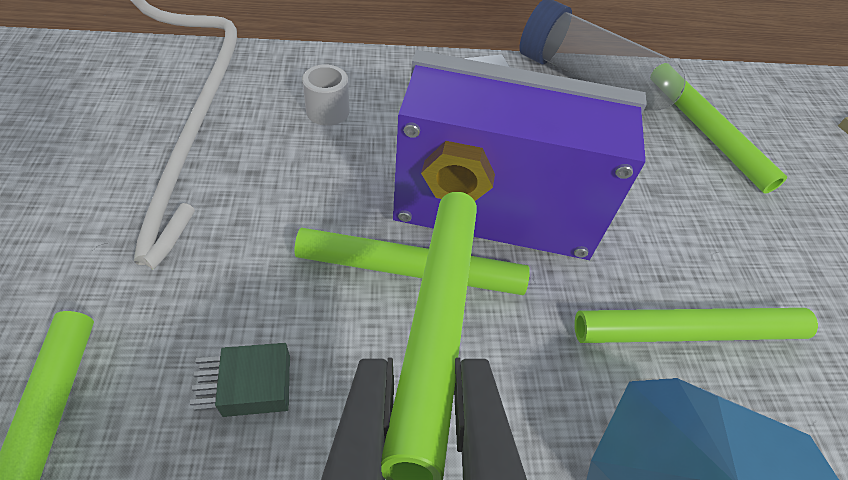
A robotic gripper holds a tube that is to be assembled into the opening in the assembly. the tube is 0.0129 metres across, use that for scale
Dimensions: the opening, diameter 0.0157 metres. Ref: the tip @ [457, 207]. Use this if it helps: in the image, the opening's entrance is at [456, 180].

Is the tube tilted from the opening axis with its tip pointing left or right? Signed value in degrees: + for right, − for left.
-1
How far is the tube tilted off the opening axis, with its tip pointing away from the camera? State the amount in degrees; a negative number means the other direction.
15
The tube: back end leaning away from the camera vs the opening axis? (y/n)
no
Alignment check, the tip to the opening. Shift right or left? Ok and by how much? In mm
left, 2.4 mm
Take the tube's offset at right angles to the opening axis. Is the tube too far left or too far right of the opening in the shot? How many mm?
Right, 2.4 mm
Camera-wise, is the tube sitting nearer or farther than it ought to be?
nearer
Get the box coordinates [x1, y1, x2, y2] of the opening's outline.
[436, 165, 477, 194]
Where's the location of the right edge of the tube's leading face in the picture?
[476, 211]
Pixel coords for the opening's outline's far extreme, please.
[453, 194]
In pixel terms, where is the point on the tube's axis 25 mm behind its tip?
[450, 252]
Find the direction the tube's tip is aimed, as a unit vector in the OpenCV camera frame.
[0.15, -0.59, 0.79]
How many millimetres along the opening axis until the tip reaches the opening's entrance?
20.0 mm
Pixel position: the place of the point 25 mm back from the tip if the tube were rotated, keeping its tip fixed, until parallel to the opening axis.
[445, 266]
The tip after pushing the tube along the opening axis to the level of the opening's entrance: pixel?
[466, 167]
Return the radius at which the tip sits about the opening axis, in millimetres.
7.9 mm
